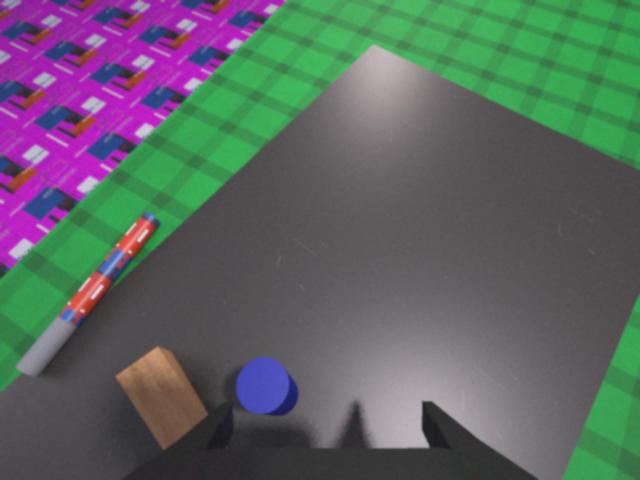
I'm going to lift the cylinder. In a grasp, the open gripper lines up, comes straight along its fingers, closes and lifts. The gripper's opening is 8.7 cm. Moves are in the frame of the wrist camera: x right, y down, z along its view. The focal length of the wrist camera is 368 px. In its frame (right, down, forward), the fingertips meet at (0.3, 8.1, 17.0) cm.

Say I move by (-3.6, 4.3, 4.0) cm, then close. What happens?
The fingers miss it, and close on air.

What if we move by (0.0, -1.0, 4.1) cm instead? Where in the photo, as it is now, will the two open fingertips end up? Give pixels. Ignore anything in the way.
(250, 364) and (401, 363)

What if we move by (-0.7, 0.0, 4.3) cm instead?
(238, 380) and (388, 379)
